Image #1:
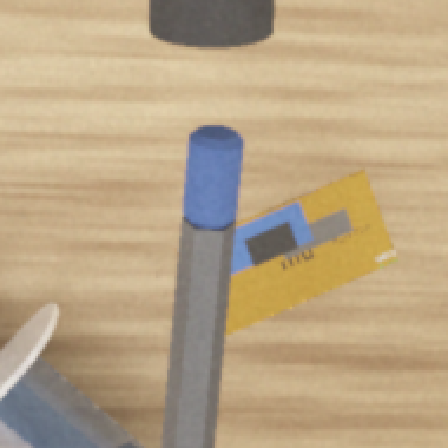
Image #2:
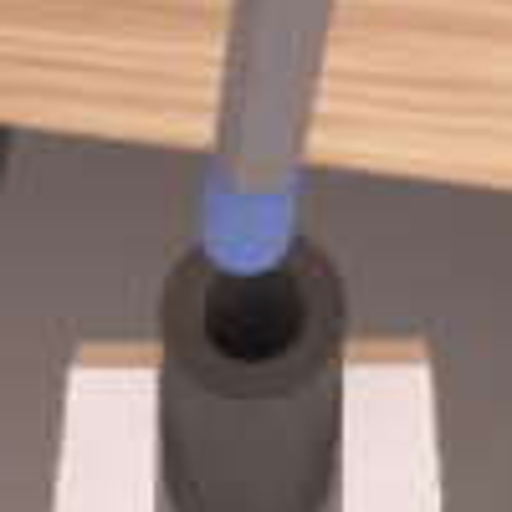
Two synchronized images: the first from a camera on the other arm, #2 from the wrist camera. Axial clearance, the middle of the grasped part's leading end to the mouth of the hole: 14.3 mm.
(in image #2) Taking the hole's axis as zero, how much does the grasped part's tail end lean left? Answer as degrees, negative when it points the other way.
-4
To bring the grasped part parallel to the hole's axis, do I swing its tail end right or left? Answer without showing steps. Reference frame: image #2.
left
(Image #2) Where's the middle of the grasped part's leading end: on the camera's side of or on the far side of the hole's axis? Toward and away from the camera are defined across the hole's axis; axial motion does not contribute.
camera's side
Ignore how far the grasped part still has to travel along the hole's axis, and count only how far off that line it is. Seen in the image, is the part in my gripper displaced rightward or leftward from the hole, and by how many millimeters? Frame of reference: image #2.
Leftward, 1.0 mm
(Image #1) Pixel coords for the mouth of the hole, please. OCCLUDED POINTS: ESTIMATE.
[211, 29]
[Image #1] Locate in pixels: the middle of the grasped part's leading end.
[217, 132]
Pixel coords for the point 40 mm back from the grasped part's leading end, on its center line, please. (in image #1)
[192, 397]
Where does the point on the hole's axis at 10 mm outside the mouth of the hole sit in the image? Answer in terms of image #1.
[210, 98]
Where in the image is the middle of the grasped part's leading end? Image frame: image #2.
[244, 237]
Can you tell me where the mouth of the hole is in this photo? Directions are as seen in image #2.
[253, 309]
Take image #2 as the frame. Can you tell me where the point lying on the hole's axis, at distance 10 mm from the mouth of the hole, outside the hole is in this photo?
[255, 249]
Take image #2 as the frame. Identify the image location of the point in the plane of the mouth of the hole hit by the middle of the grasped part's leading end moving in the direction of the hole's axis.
[242, 323]
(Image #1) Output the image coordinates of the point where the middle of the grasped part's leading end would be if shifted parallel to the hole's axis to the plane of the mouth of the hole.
[218, 32]
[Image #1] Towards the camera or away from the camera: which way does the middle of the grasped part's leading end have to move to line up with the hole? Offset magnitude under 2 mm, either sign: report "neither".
neither
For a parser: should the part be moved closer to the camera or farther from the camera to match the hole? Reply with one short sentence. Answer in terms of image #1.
It should be moved farther from the camera.
